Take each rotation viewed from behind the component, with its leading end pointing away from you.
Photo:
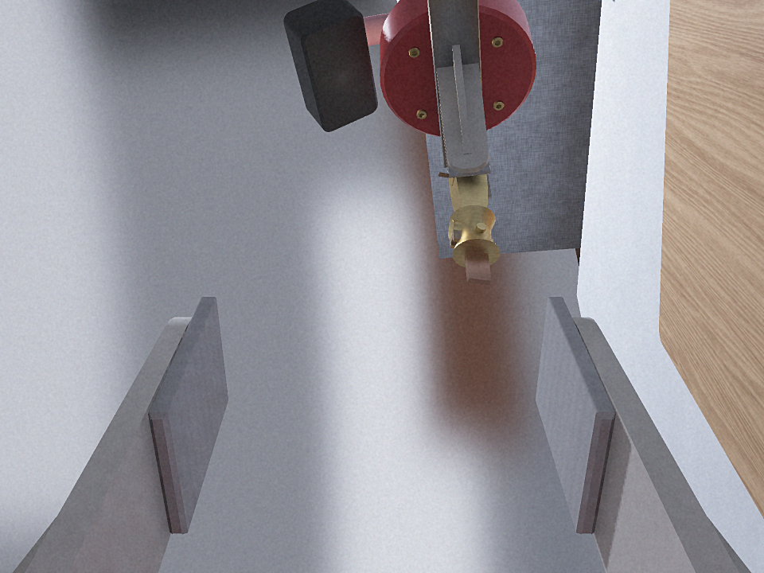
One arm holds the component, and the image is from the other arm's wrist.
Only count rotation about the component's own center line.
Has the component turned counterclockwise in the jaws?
yes
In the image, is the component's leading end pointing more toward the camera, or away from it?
toward
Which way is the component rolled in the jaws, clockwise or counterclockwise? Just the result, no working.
counterclockwise
